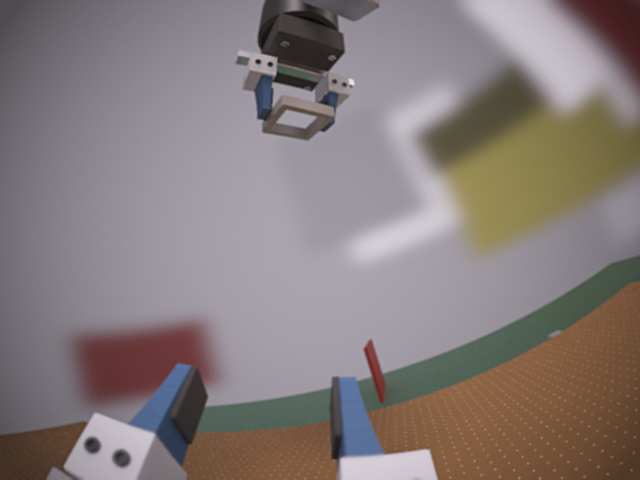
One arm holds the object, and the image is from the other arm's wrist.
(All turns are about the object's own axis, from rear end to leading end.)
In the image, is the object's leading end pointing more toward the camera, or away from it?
toward

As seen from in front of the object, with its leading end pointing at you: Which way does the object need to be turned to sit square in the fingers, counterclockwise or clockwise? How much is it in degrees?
4° counterclockwise
